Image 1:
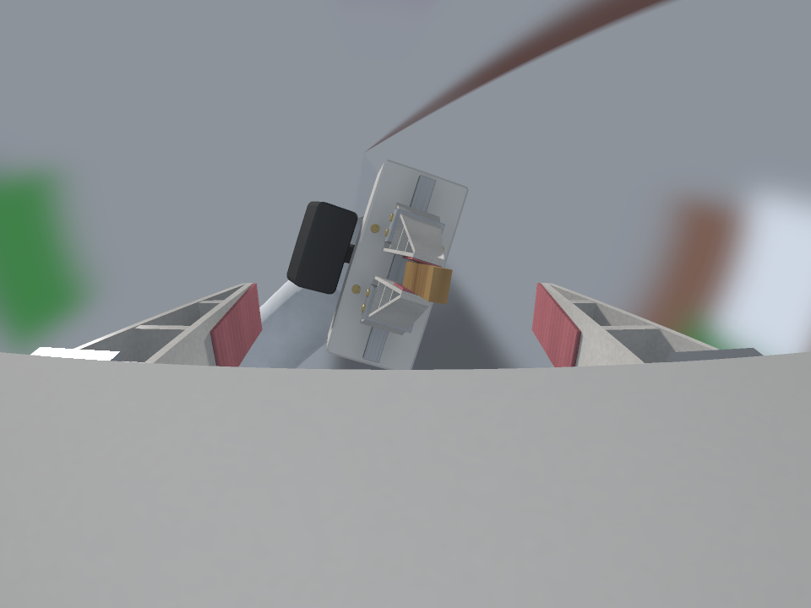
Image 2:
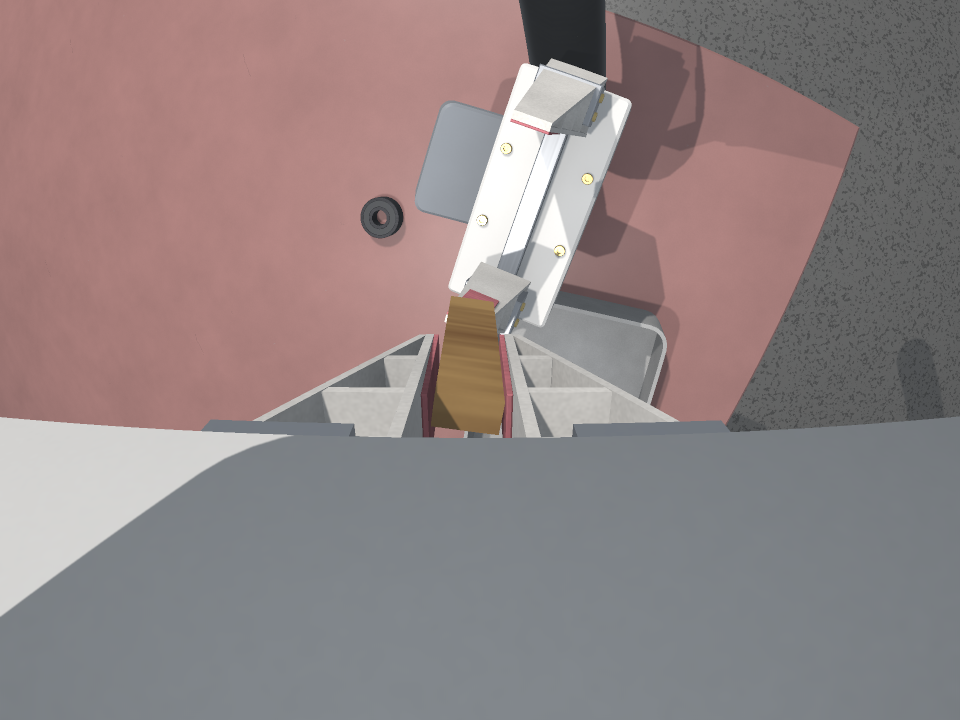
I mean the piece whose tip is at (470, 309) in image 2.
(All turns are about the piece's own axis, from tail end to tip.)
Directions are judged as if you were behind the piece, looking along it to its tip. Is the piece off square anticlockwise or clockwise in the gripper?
Clockwise
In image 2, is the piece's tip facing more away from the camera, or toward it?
Away
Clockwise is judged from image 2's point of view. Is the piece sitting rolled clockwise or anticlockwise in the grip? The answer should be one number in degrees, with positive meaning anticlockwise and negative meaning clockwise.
-8
